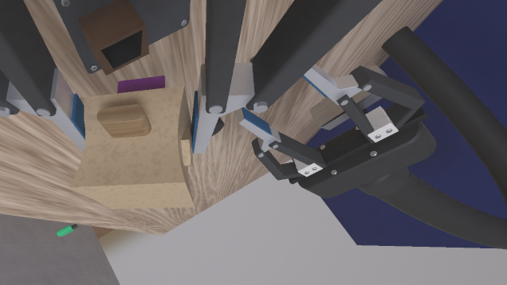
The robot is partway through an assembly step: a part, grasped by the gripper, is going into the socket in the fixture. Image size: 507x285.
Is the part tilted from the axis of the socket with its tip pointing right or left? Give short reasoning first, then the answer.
Tip at [145, 87]
50 mm back along its center line: [141, 177]
If it were straight, that would be at [193, 163]
The difference has a component of 50.3 px left
At about 2.07 px/mm, that's 50.3 / 2.07 = 24.3 mm
Its back end leans asin(24.3 / 50) = 29° that way, so its tip points right
Final answer: right
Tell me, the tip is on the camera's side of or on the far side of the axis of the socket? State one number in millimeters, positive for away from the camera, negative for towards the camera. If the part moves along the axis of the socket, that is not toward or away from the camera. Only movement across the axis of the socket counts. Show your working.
Tip at [145, 87], socket at [124, 51]
Gap along the axis ≈ 33.1 mm
Pushed straight in, it lands at [117, 44]
Its miss has a component of 10.5 px towards the camera
Scale that way ≈ 1.34 px/mm
Offset = 10.5 / 1.34 = 7.8 mm
Final answer: -7.8
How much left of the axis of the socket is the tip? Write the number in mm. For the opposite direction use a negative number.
1.2
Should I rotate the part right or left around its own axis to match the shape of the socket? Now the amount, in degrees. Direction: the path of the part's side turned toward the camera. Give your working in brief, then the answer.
Across its tip, its midline runs from [124, 89] to [166, 84]
Matched to the socket, that would run from [124, 87] to [166, 86]
So it's rolled about 8° left
Final answer: 8° right
